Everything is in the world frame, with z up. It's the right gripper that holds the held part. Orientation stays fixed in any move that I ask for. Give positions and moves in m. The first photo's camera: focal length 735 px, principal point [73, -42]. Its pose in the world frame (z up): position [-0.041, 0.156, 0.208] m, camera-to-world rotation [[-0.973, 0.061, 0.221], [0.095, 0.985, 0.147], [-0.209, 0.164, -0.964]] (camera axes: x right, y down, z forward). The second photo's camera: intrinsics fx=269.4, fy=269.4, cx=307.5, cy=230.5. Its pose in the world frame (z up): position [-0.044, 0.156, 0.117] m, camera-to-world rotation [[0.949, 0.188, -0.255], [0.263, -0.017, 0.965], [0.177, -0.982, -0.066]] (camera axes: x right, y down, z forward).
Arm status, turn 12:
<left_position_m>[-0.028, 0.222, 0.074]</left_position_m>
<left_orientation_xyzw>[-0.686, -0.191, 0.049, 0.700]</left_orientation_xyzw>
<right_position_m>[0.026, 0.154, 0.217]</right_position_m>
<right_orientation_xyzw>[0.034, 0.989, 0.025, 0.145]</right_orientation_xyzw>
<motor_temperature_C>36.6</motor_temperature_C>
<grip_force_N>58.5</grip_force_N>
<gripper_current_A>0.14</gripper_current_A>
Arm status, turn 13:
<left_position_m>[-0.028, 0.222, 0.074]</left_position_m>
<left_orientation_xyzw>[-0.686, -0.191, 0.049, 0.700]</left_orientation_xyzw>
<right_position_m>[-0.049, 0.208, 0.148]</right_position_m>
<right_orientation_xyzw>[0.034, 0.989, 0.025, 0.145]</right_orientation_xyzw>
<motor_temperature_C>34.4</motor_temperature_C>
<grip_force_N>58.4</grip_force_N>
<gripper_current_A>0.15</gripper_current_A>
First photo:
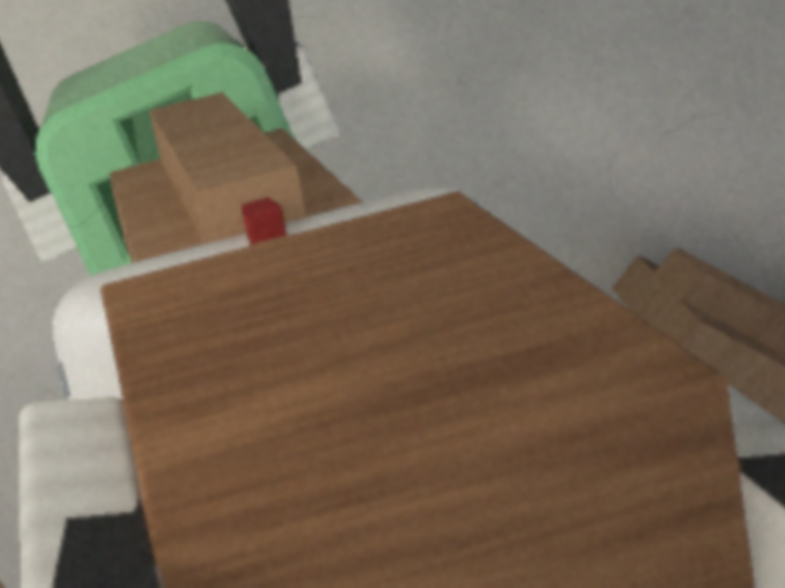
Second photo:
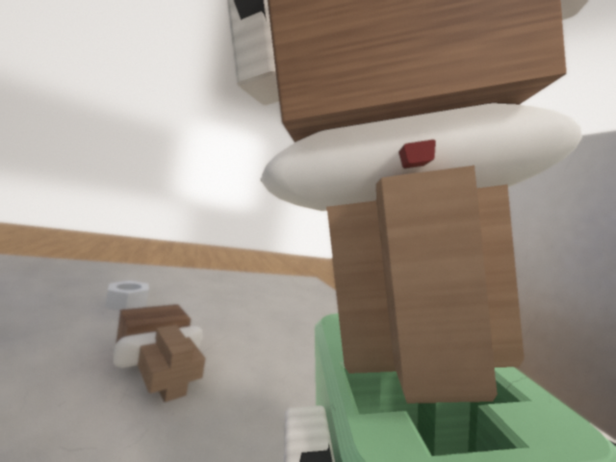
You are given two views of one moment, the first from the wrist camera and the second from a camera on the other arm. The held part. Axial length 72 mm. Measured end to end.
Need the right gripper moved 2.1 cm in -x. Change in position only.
[-0.021, 0.000, 0.000]
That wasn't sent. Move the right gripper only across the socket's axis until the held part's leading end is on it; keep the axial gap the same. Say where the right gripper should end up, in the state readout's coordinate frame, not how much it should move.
[-0.048, 0.211, 0.149]
